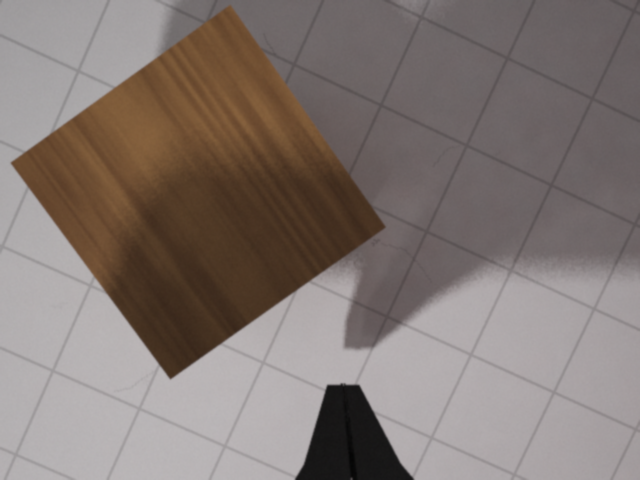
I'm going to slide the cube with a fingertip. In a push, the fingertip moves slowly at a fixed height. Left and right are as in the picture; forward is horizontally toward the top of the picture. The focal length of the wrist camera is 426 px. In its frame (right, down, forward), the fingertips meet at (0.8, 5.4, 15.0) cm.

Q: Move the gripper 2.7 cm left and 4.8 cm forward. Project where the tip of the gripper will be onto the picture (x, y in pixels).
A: (265, 258)

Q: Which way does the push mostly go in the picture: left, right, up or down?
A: up

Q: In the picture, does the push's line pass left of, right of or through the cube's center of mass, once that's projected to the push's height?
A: Through it

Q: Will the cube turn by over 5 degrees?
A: No.

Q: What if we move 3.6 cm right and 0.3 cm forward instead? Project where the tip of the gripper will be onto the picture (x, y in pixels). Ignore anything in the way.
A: (444, 384)

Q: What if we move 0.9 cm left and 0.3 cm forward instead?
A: (316, 384)
